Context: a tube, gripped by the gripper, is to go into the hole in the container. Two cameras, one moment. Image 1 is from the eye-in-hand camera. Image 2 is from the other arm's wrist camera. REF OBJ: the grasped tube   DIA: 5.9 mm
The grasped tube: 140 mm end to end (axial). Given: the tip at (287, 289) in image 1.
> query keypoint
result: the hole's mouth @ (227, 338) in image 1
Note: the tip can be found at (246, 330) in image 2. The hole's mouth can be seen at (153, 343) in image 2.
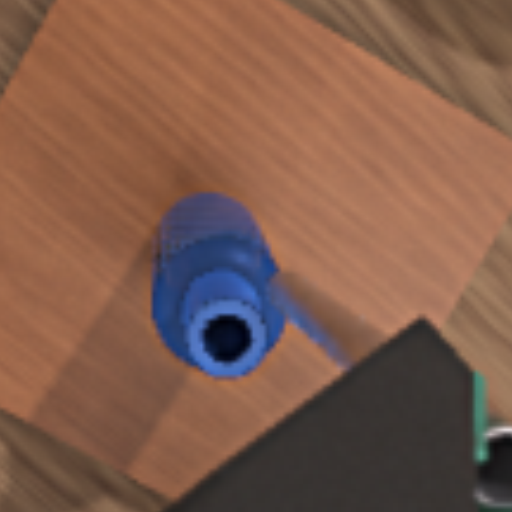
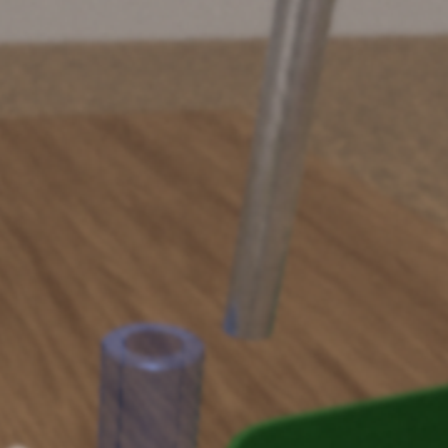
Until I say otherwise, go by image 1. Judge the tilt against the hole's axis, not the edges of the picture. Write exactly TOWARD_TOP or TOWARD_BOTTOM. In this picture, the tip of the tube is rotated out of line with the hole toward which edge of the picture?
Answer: TOWARD_BOTTOM
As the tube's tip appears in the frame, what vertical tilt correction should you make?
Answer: Tip tilted up
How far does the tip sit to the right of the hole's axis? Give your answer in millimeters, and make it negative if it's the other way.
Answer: 8.6
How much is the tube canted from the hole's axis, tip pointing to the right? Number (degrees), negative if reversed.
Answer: -3
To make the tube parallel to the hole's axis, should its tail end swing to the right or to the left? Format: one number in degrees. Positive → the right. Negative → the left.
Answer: -3
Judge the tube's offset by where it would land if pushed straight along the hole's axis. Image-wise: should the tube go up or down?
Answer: Down
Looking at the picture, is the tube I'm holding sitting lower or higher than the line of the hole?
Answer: higher
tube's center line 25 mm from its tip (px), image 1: (309, 307)
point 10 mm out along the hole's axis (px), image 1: (229, 350)
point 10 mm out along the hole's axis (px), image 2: (158, 261)
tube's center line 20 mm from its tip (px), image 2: (276, 161)
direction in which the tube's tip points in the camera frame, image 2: [-0.09, 0.88, 0.47]
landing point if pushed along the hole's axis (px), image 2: (245, 338)
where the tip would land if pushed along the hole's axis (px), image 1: (287, 288)
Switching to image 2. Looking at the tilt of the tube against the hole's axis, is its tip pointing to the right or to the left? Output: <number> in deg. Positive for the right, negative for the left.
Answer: -4
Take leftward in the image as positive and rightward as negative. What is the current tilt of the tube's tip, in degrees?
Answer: 4°
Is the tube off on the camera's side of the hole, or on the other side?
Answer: the other side
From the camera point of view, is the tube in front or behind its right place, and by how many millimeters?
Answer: Behind, 3.1 mm
